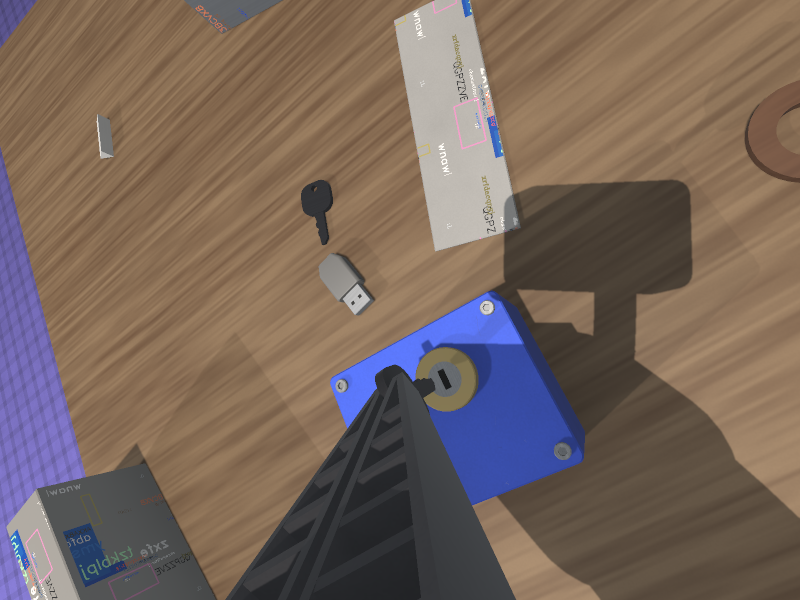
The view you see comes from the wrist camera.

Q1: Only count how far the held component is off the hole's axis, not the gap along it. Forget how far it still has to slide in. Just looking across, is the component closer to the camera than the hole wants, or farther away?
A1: farther away

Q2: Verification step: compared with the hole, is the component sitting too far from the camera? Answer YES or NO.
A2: YES

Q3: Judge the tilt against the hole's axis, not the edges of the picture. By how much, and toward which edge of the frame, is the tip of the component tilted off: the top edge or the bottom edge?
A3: 6° toward the top edge

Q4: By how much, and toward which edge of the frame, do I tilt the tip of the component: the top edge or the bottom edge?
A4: 6° toward the bottom edge

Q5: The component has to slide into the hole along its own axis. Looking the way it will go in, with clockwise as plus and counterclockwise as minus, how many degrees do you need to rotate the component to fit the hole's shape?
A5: +6°
